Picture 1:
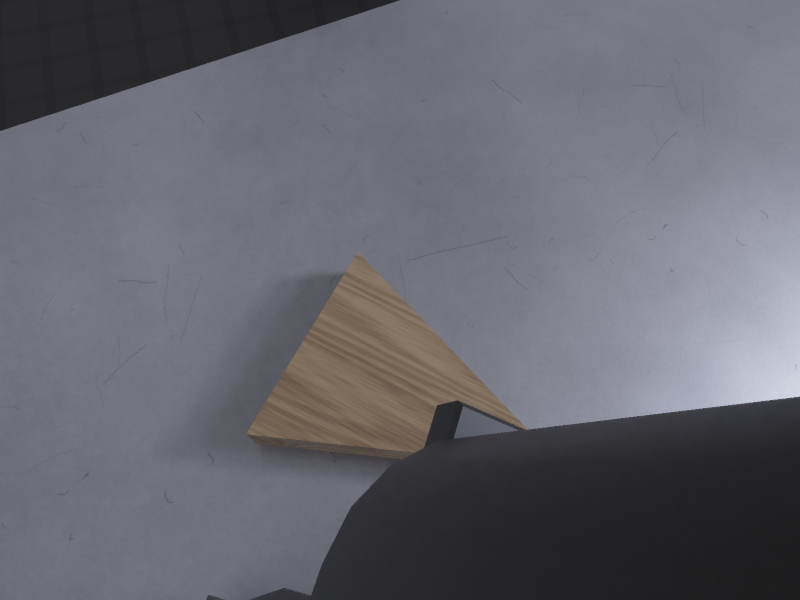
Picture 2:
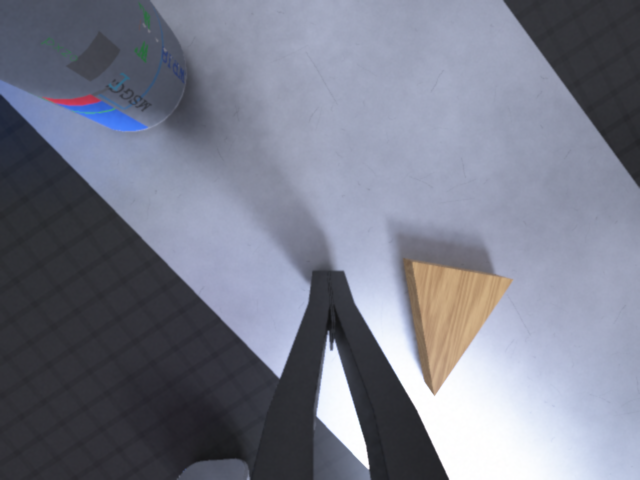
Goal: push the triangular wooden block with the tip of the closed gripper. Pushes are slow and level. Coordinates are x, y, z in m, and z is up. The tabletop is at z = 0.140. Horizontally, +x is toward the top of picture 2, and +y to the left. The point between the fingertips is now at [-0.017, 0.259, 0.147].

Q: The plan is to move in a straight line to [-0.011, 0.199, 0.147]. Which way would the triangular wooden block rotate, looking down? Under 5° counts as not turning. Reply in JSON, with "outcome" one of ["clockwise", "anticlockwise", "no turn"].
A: {"outcome": "clockwise"}
